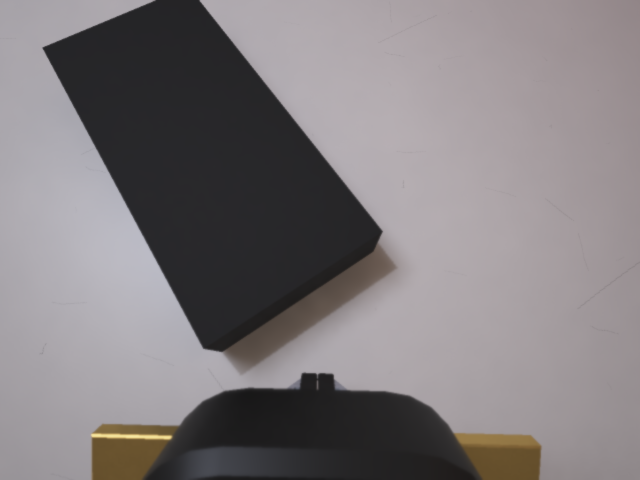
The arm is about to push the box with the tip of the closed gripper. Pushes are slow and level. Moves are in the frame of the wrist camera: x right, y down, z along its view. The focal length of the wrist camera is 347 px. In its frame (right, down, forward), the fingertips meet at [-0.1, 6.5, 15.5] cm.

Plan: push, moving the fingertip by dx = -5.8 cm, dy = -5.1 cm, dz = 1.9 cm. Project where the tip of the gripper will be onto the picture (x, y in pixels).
[202, 266]

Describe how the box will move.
It slides, and turns clockwise by about 10° (seen from above).
